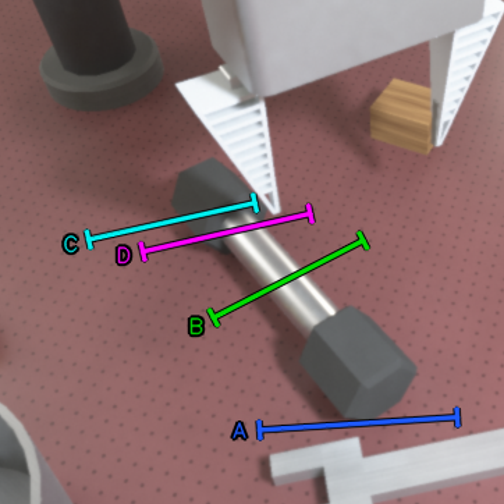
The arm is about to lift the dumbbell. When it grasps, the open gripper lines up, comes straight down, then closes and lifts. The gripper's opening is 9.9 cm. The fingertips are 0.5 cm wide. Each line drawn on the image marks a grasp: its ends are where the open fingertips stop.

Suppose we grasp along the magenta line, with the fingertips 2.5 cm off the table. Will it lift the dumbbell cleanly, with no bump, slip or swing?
No
